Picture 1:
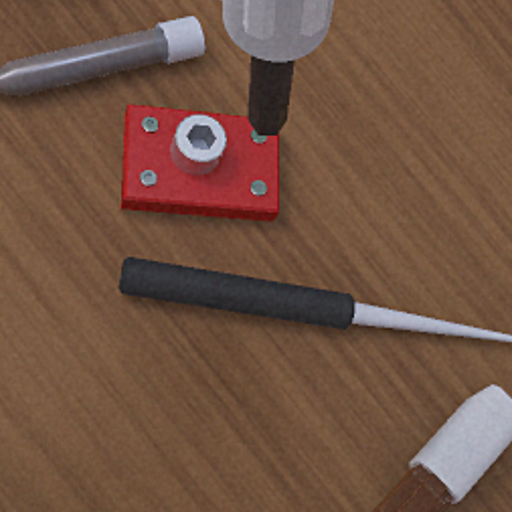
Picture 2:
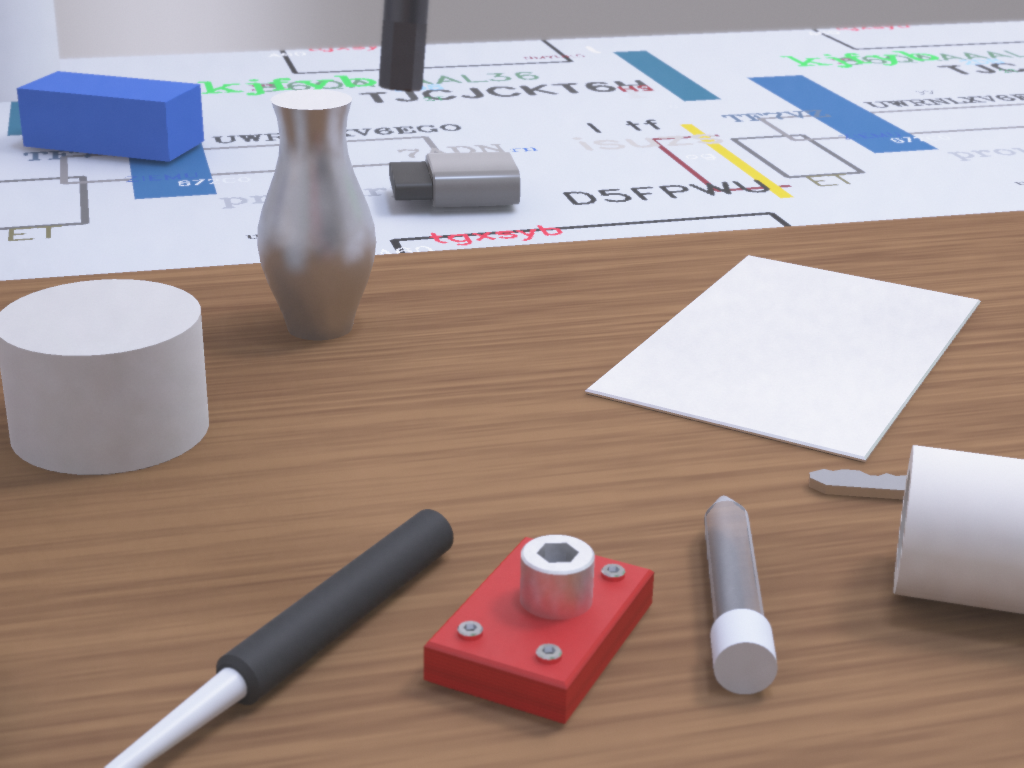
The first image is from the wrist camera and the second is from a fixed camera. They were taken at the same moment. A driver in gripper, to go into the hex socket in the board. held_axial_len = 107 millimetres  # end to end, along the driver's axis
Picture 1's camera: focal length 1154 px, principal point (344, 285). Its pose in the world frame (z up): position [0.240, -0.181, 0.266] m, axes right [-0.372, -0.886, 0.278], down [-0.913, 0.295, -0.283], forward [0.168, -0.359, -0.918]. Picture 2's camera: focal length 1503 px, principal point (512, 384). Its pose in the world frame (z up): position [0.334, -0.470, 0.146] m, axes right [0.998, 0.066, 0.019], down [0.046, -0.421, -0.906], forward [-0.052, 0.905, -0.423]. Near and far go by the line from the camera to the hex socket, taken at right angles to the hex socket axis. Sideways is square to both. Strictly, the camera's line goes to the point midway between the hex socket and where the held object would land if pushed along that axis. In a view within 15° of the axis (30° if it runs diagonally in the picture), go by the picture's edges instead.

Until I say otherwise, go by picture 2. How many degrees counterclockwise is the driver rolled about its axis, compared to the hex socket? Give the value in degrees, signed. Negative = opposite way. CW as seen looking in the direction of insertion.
0
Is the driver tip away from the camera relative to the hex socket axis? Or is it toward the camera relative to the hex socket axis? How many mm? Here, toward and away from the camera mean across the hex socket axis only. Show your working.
Picture 2: tip at (400, 89), hex socket at (557, 552)
Picture 1: tip at (267, 120), hex socket at (201, 137)
Let g be the gap along the axis, d the offset away from picture 2's camera, and s the offset to the right in picture 2
s ≈ -25.6 mm
In picture 2 it looks 68.3 mm out along the axis: 0.85 g + 0.52 d + 0.03 s = 68.3
In picture 1 it looks 6.9 mm out along the axis: 0.43 g - 0.64 d + 0.63 s = 6.9
Solving: g = 73.2 mm, d = 13.2 mm
=> 13.2 mm away
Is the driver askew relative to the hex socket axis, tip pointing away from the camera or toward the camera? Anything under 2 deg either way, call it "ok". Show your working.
Tip at (400, 89)
10 mm back along its center line: (405, 21)
If it were straight, that would be at (399, 22)
The difference has a component of 2.4 px away from the camera
At about 1.43 px/mm, that's 2.4 / 1.43 = 1.7 mm
Its tail end leans asin(1.7 / 10) = 10° that way, so its tip points toward the camera
=> Toward
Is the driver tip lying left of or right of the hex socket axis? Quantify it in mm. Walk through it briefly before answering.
Tip at (400, 89), hex socket at (557, 552)
Gap along the axis ≈ 73.0 mm
Pushed straight in, it lands at (405, 511)
Its miss has a component of 152.8 px left
Scale that way ≈ 5.97 px/mm
Offset = 152.8 / 5.97 = 25.6 mm
=> 25.6 mm left
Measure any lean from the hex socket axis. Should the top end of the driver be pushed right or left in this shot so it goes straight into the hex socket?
Left.
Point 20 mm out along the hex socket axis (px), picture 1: (216, 100)
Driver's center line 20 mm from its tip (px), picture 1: (272, 65)
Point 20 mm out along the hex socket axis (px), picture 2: (561, 444)
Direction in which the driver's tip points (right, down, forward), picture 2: [-0.09, 0.96, 0.27]
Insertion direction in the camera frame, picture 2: [-0.02, 0.91, 0.42]
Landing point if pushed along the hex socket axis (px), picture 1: (197, 253)
